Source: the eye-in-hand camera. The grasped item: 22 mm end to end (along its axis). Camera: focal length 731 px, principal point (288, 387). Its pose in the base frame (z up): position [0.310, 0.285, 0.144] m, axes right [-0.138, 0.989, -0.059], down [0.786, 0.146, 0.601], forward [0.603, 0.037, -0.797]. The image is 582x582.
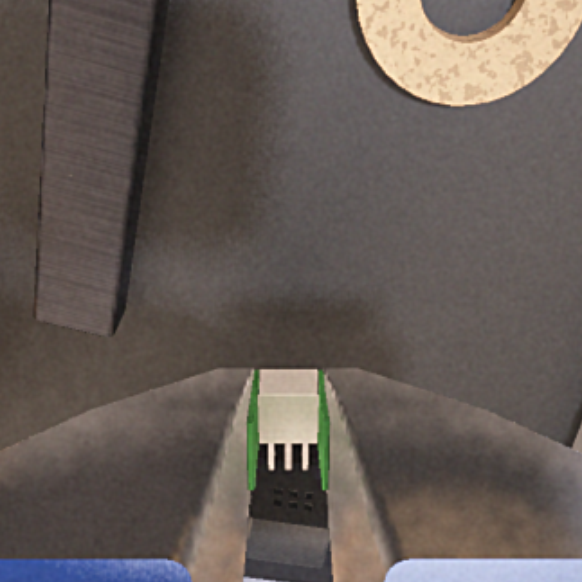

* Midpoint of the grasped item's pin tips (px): (288, 461)
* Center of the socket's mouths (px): (293, 499)
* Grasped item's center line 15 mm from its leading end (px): (288, 408)
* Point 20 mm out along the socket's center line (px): (306, 432)
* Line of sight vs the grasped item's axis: 45 degrees
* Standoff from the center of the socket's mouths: 12.9 mm
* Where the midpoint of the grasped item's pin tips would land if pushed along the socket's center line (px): (280, 503)
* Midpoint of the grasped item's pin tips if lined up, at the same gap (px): (301, 457)
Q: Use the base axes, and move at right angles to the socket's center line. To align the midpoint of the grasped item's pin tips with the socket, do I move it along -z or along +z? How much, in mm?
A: 2.0 mm -z
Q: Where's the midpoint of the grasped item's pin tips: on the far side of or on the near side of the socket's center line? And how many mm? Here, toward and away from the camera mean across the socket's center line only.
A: 2.2 mm to the near side
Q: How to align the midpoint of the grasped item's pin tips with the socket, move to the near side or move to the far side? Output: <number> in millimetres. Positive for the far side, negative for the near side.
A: 2.2
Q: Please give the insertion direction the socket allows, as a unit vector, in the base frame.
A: [1.00, 0.00, 0.00]
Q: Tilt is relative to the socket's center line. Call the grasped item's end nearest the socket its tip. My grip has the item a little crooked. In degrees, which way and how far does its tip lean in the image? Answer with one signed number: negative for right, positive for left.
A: -8°
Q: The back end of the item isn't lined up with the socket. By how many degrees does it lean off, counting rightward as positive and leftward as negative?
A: -8°
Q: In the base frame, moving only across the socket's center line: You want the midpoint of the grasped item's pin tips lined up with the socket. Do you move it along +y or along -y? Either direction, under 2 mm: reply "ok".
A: +y
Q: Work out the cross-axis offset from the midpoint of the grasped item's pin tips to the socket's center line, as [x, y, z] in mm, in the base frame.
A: [0.0, 2.8, -2.0]
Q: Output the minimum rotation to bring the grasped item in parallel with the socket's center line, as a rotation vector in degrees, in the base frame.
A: [0, -3, -8]
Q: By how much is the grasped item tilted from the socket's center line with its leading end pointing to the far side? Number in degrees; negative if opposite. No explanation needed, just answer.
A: 3
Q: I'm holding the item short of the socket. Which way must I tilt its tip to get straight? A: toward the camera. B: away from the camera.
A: A
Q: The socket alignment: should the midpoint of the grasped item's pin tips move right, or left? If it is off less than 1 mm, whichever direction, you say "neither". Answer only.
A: Right
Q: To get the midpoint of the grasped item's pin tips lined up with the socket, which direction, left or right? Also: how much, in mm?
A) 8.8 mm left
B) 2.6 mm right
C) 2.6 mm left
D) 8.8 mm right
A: B
